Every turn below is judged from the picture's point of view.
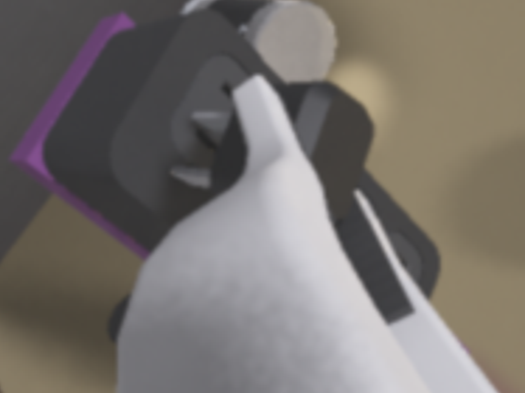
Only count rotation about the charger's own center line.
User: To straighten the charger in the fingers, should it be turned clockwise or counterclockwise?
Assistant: clockwise
